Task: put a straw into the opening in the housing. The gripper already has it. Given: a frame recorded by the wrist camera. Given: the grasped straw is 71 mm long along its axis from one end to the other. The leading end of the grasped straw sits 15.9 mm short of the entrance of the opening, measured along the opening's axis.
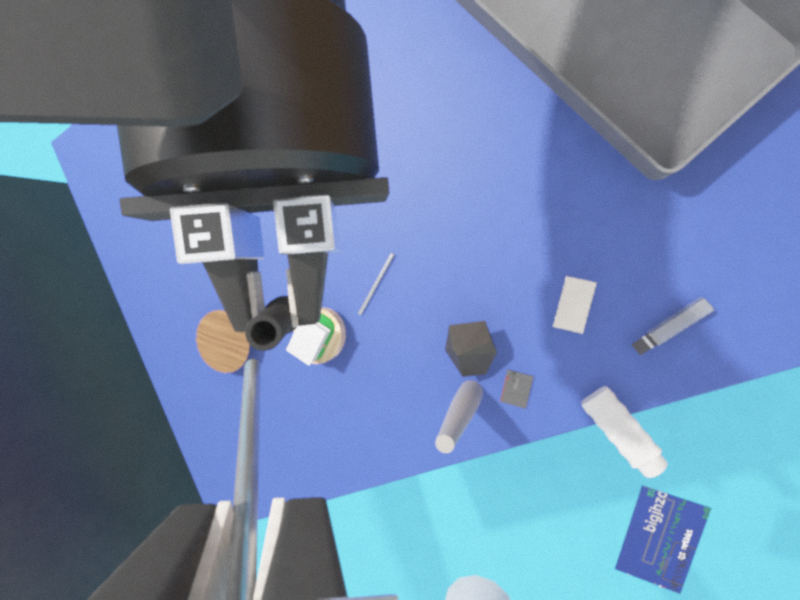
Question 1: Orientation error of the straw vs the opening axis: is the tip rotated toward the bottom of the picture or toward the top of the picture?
up
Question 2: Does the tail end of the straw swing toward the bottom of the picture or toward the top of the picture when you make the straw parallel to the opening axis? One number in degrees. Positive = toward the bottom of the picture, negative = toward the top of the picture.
-15.0
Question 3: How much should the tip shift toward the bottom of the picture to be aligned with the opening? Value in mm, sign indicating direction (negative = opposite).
-5.8
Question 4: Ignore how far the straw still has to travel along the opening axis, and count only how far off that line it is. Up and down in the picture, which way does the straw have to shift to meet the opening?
Up
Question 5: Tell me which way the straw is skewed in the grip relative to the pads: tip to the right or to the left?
left
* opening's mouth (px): [263, 333]
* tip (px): [252, 365]
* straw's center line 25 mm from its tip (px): [249, 423]
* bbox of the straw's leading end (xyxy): [244, 359, 260, 372]
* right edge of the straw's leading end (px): [260, 365]
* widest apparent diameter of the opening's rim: 26 px
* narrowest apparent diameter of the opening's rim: 25 px
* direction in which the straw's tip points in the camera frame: [-0.27, -0.37, 0.89]
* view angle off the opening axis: 16.1°
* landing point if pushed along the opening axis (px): [265, 351]
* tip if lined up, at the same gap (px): [250, 344]
